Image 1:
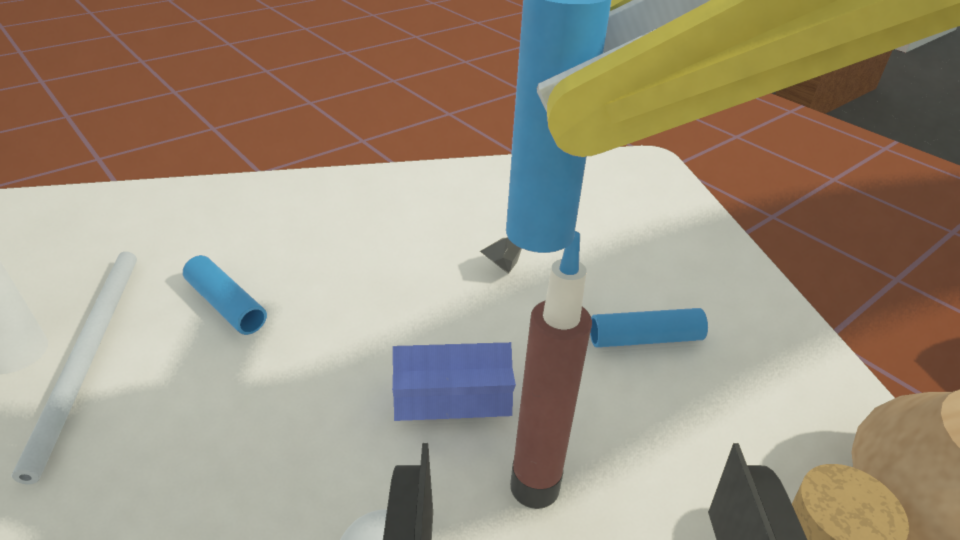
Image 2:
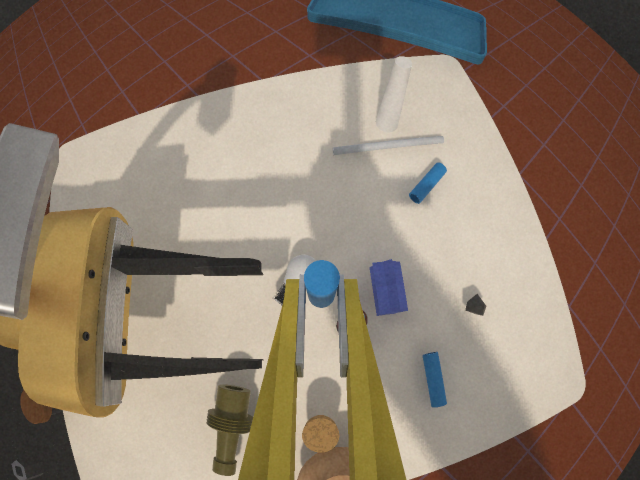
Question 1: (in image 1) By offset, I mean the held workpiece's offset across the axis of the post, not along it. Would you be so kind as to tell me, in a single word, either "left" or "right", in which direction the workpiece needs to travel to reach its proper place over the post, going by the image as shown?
right
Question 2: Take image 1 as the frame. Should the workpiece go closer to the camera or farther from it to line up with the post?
Farther
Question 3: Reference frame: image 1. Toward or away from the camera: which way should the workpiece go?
Away from the camera
